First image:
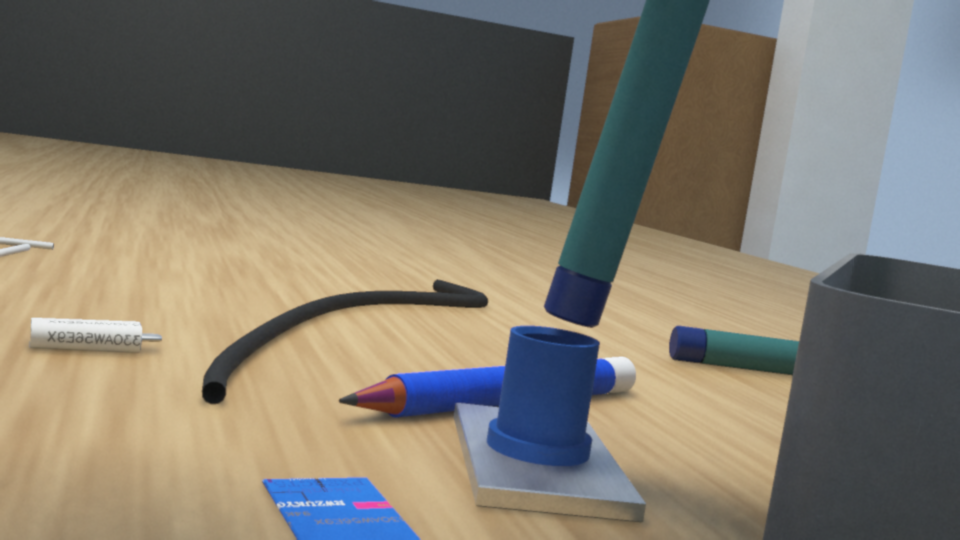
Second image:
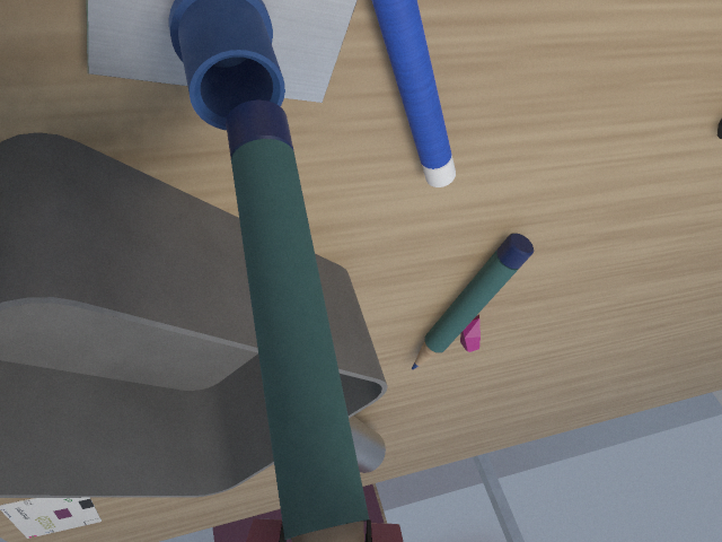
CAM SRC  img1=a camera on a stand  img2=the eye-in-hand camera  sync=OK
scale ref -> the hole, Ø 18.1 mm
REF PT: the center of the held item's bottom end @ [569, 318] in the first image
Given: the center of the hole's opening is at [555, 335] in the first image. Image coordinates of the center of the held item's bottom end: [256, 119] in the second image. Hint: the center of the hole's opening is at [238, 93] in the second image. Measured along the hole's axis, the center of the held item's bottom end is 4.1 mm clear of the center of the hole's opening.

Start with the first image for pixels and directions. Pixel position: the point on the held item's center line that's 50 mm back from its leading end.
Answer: [631, 138]

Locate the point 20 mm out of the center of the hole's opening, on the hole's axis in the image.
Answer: [566, 260]

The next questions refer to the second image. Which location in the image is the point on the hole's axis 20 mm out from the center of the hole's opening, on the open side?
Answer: [252, 146]

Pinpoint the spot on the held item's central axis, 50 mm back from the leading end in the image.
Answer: [287, 296]

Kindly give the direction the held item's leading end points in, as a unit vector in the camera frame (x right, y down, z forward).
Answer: [-0.21, -0.88, 0.43]

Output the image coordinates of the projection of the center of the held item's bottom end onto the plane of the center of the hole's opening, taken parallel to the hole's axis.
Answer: [253, 109]

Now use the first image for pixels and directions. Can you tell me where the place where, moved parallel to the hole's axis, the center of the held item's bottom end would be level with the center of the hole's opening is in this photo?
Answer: [567, 334]

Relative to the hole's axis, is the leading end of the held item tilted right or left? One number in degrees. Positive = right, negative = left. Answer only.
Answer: -10

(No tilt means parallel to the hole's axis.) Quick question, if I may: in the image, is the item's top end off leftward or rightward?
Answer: It is off 10° rightward.

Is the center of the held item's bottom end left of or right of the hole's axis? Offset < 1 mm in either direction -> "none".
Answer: right

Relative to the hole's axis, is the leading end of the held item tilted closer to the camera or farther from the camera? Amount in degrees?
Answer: closer, 1 degree

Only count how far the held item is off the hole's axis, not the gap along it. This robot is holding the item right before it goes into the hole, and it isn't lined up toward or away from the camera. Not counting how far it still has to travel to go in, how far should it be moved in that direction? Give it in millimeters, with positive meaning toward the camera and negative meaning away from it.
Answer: +5.4 mm

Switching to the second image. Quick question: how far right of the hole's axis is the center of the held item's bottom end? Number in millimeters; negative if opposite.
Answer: 2.6

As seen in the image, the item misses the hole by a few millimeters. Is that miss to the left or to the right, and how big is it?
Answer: To the right, 2.6 mm
